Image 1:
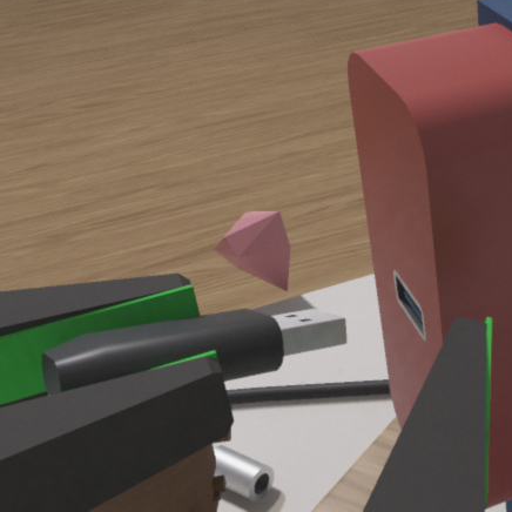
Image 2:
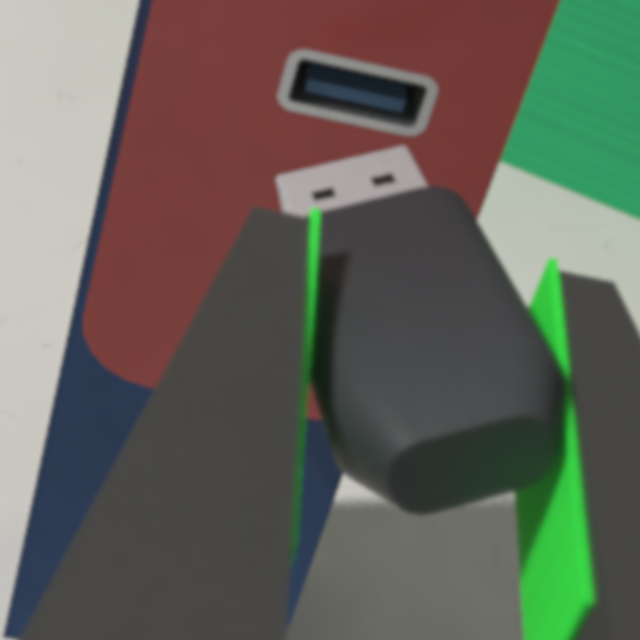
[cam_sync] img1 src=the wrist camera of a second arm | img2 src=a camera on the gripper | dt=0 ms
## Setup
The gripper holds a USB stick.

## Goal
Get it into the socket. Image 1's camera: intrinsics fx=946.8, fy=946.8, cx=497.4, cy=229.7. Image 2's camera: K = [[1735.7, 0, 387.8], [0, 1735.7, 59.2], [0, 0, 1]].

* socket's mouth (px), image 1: (409, 304)
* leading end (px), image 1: (330, 325)
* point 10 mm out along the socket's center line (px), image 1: (354, 321)
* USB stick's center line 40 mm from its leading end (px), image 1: (78, 372)
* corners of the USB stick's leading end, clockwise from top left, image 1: (313, 308), (346, 317), (348, 344), (315, 333)
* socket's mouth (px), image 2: (357, 93)
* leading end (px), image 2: (344, 181)
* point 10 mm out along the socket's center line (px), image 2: (354, 156)
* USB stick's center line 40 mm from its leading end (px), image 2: (457, 433)
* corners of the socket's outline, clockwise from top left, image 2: (299, 56), (429, 85), (414, 128), (286, 100)
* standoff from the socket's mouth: 14 mm
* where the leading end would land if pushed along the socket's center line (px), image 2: (349, 91)
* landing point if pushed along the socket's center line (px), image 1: (407, 302)

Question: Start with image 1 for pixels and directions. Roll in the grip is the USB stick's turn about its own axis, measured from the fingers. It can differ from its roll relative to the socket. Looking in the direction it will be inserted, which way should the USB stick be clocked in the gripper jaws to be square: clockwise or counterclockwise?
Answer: Clockwise

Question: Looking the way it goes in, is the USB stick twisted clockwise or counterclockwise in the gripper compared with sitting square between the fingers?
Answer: It's twisted counterclockwise in the gripper.

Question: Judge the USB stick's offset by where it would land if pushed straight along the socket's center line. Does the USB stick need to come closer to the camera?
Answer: Yes.

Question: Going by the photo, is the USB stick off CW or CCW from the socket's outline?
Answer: It's off 22° CCW.

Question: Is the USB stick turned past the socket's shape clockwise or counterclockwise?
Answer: counterclockwise

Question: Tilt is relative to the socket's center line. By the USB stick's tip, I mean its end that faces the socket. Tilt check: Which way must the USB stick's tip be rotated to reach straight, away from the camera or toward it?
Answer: The tip must be rotated 17° toward the camera.

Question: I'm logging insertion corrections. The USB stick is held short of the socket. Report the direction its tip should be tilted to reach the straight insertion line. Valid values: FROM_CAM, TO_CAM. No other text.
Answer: TO_CAM
